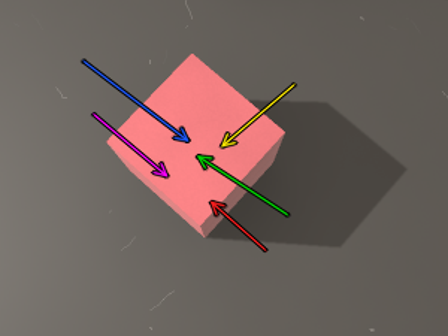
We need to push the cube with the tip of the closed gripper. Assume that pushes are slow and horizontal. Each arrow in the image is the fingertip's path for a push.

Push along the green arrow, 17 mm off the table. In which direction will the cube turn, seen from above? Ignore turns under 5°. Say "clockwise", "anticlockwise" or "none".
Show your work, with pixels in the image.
The push goes from [287, 214] to [198, 156].
In the image, it goes mostly left.
The center of mass is at [199, 153].
The push's line passes through the center of mass.
Pushing left, through the center of mass, slides it with almost no turn.
Answer: none
